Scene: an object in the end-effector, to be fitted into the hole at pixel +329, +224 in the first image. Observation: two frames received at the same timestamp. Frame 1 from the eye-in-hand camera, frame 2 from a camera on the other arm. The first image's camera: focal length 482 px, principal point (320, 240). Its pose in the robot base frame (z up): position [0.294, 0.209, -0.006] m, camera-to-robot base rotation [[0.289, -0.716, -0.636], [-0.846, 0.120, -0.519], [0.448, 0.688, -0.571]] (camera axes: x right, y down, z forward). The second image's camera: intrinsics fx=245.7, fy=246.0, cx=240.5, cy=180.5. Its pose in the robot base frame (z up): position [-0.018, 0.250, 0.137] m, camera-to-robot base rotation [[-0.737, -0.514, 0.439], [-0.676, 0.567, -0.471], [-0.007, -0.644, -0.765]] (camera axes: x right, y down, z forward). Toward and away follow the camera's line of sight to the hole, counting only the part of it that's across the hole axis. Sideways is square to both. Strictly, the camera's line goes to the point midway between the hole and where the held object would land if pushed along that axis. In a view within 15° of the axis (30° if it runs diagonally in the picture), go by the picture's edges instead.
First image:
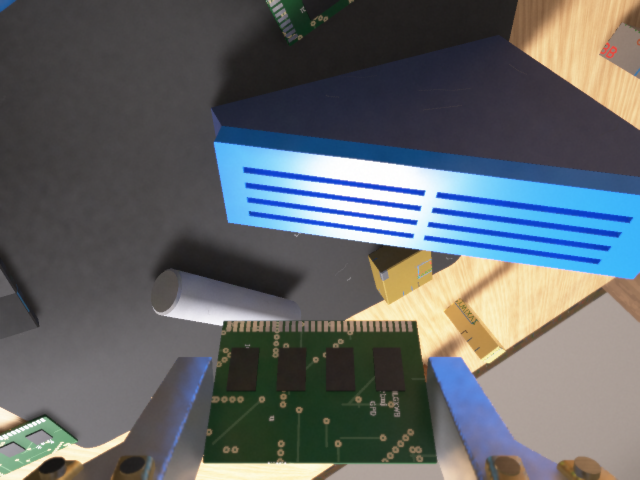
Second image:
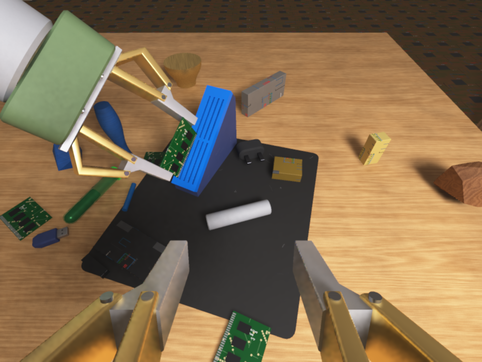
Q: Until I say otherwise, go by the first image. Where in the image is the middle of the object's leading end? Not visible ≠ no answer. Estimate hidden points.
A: (319, 321)
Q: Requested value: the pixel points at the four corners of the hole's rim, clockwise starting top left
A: (249, 211), (413, 233), (412, 238), (249, 215)
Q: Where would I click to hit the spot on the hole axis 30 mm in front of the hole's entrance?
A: (316, 291)
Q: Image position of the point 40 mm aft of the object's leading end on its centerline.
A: (319, 455)
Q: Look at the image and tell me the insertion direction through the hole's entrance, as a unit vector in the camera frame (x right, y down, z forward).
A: [0.16, -0.75, 0.64]
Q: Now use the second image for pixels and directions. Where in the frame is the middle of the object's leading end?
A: (187, 155)
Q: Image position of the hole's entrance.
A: (199, 163)
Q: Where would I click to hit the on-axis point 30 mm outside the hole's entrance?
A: (190, 159)
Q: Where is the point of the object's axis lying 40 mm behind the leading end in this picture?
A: (172, 142)
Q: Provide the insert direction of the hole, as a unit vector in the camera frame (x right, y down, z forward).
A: [0.26, 0.11, 0.96]
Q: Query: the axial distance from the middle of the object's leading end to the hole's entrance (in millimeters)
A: 40.6 mm
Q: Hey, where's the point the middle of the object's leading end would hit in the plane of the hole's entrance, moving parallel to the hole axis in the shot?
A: (200, 161)
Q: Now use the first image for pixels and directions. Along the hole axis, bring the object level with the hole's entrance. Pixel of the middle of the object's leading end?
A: (337, 226)
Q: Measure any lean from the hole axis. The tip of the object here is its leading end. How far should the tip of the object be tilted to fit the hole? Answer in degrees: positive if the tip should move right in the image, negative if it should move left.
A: +9°
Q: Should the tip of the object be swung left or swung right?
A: It should be swung right.
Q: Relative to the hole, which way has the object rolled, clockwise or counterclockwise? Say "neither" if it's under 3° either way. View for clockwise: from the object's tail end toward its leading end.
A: neither
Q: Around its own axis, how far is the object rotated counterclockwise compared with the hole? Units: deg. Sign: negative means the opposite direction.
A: 1
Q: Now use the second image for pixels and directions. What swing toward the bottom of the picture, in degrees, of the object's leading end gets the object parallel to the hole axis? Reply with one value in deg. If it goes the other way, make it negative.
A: -9
